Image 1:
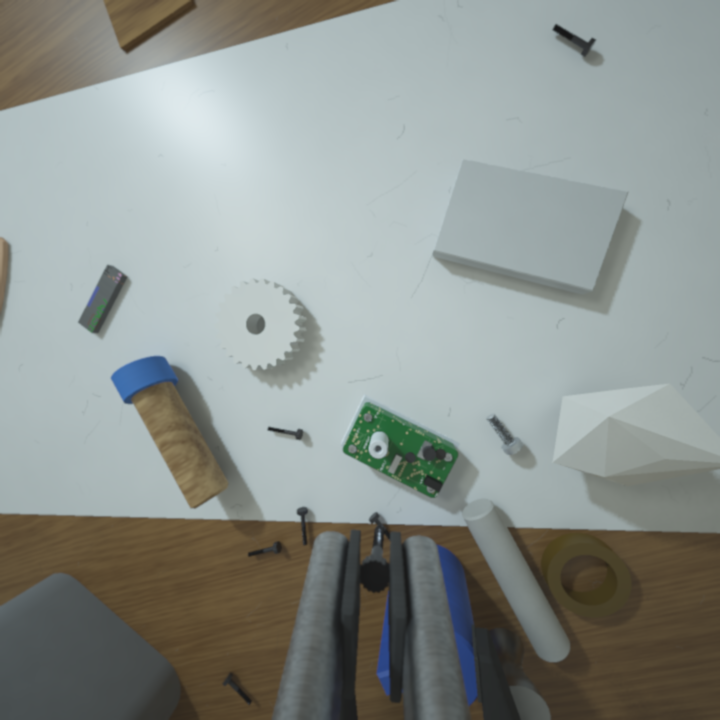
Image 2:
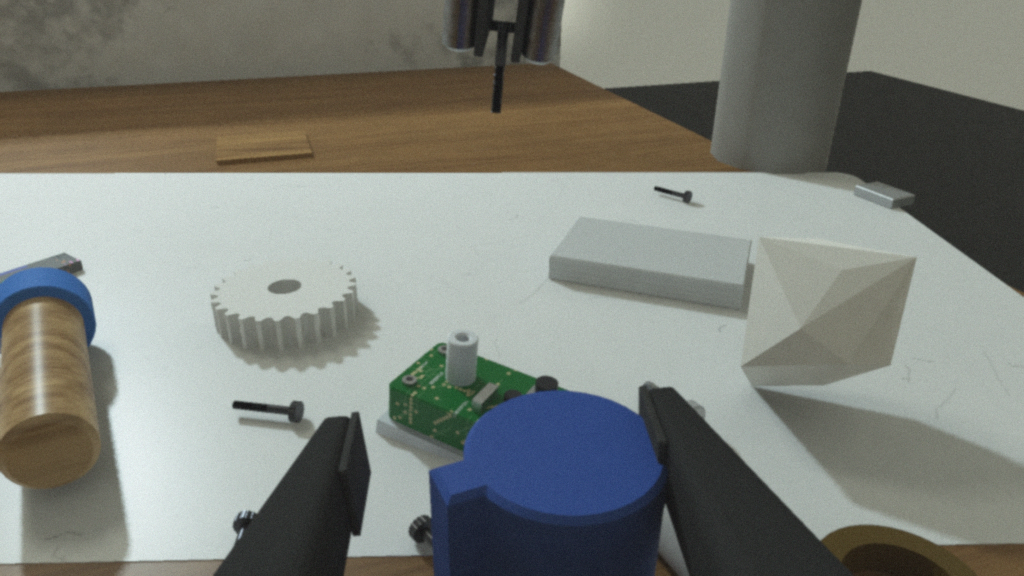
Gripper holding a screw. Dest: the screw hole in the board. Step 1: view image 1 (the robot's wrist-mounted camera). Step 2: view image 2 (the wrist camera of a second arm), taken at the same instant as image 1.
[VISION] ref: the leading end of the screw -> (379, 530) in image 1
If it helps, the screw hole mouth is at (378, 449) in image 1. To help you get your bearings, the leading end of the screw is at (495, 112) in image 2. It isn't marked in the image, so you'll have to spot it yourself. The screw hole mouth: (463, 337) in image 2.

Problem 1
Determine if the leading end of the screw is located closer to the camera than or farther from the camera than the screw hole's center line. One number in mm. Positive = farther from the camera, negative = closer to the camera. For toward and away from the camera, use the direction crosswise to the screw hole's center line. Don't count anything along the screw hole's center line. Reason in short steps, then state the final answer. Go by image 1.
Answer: Image 1: tip at (379, 530), screw hole at (378, 449)
Image 2: tip at (495, 112), screw hole at (463, 337)
Let g be the gap along the axis, d the offset away from image 1's camera, and s the offset to the right in image 1
s ≈ 4.4 mm
In image 1 it looks 22.7 mm out along the axis: 0.35 g + 0.94 d - 0.03 s = 22.7
In image 2 it looks 60.3 mm out along the axis: 0.84 g - 0.54 d - 0.1 s = 60.3
Solving: g = 70.9 mm, d = -2.1 mm
Final answer: -2.1

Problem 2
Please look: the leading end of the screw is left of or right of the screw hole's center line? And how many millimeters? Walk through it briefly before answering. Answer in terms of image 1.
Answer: Tip at (379, 530), screw hole at (378, 449)
Gap along the axis ≈ 71.4 mm
Pushed straight in, it lands at (387, 447)
Its miss has a component of 8.5 px right
Scale that way ≈ 1.92 px/mm
Offset = 8.5 / 1.92 = 4.4 mm
Final answer: 4.4 mm right

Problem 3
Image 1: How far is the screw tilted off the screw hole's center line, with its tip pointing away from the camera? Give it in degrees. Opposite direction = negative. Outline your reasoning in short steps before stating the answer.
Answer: Tip at (379, 530)
20 mm back along its center line: (375, 568)
If it were straight, that would be at (374, 581)
The difference has a component of 11.8 px closer to the camera
At about 3.99 px/mm, that's 11.8 / 3.99 = 3.0 mm
Its back end leans asin(3.0 / 20) = 9° that way, so its tip points farther from the camera
Final answer: 9
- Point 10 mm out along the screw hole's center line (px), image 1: (376, 456)
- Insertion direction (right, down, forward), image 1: [0.11, -0.06, 0.99]
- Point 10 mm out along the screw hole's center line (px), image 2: (465, 309)
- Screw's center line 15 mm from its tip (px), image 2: (501, 54)
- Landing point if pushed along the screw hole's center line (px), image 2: (478, 336)
